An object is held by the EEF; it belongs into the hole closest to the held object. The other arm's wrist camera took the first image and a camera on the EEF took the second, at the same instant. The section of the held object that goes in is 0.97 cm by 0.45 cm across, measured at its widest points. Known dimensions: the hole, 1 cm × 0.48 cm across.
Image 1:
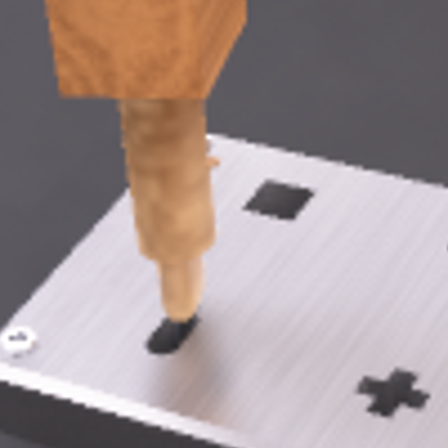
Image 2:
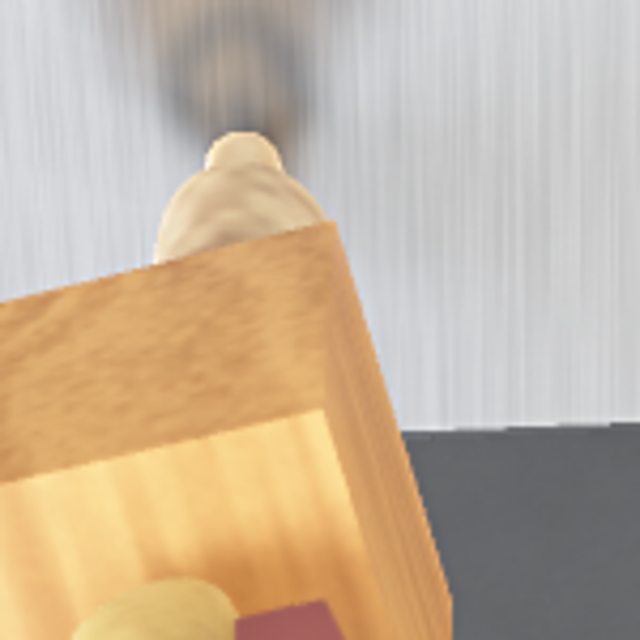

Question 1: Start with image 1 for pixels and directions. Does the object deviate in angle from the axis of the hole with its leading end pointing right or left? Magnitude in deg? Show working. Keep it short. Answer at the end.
Leading end at (184, 305)
30 mm back along its center line: (160, 98)
If it were straight, that would be at (167, 109)
The difference has a component of 5.7 px left
At about 8.06 px/mm, that's 5.7 / 8.06 = 0.7 mm
Its tail end leans asin(0.7 / 30) = 1° that way, so its leading end points right
So: 1 degree right
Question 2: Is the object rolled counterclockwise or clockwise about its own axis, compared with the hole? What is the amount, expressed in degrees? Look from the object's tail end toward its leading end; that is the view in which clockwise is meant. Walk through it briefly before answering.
Across its leading end, its midline runs from (172, 304) to (197, 305)
Matched to the hole, that would run from (173, 302) to (196, 307)
So it's rolled about 14° counterclockwise
So: 14 degrees counterclockwise
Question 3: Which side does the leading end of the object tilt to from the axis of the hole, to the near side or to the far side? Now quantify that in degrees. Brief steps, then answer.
If it were straight, the object would be seen about 53° from end-on
It's seen about 58° from end-on
Its tail end leans 58 - 53 = 5° to the far side, so its leading end points to the near side
So: 5 degrees to the near side
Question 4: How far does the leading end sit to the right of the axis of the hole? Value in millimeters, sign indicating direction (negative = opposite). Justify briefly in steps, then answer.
Leading end at (184, 305), hole at (172, 332)
Gap along the axis ≈ 1.8 mm
Pushed straight in, it lands at (185, 316)
Its miss has a component of 15.2 px right
Scale that way ≈ 7.4 px/mm
Offset = 15.2 / 7.4 = 2.1 mm
So: +2.1
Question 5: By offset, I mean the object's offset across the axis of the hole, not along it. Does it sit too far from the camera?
Yes.
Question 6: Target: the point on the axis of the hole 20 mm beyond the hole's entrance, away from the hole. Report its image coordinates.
(160, 207)
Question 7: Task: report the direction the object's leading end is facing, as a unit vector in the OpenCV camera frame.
[0.10, 0.75, 0.66]
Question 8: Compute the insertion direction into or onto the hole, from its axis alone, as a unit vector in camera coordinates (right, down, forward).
[0.07, 0.68, 0.73]
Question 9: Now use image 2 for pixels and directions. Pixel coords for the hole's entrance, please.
(258, 235)
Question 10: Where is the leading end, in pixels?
(256, 191)
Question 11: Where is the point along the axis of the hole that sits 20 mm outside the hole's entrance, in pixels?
(266, 393)
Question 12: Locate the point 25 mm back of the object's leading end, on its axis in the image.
(233, 366)
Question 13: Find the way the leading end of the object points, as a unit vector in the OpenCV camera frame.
[0.14, -0.40, 0.91]
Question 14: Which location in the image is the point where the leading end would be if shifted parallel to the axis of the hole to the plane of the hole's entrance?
(256, 179)
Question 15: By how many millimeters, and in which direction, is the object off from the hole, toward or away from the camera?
3.9 mm toward the camera
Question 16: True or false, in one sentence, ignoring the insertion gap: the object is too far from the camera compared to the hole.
False, it is not too far from the camera.
